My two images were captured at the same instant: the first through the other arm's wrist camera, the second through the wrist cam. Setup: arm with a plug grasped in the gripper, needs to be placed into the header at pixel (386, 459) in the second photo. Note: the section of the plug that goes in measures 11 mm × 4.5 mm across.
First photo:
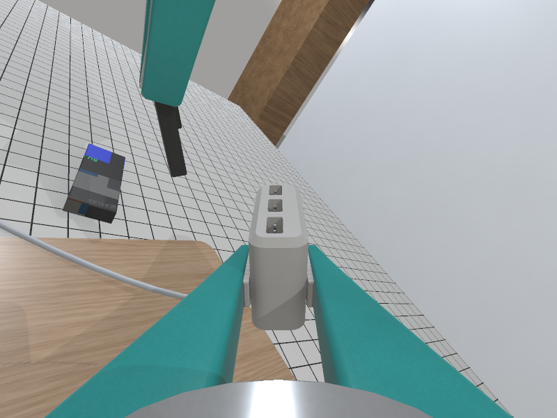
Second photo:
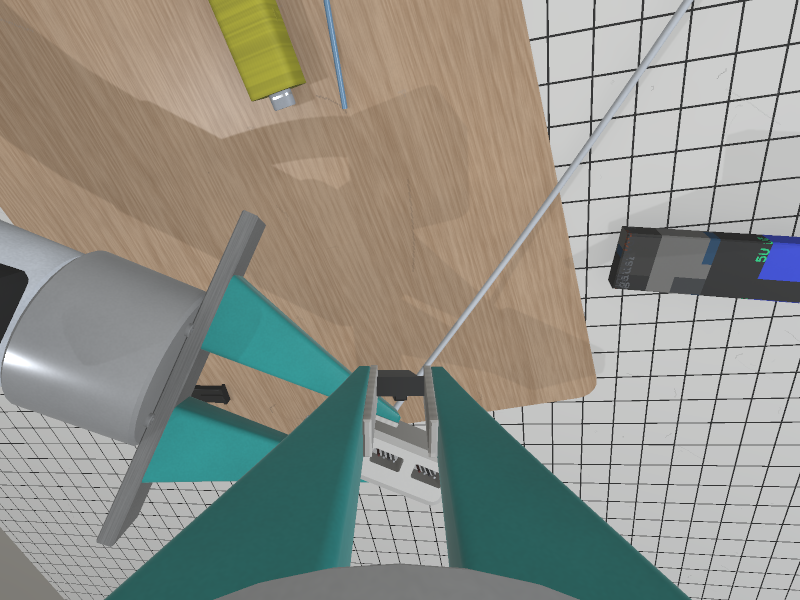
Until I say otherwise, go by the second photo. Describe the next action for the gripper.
Swing the plug's tail end 4° down in the image, pivoting on its tip. Twist it 22° clockwise, as seen from its tail end. Move the plug 1.2 mm left and 32.2 mm down in the image. Then guide it straight in.

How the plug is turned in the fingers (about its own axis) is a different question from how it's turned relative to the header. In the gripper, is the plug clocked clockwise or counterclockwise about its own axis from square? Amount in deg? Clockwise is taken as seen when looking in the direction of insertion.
0°
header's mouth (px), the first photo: (275, 205)
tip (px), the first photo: (177, 171)
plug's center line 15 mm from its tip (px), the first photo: (167, 122)
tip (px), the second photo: (393, 377)
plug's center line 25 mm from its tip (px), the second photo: (399, 385)
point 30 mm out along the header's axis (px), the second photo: (392, 495)
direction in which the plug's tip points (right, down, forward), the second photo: [-0.08, 0.08, 0.99]
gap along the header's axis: 16.1 mm
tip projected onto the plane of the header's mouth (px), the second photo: (390, 369)
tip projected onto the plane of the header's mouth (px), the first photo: (183, 218)

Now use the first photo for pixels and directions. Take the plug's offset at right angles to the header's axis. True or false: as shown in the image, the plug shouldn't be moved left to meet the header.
True

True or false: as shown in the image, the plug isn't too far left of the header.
False
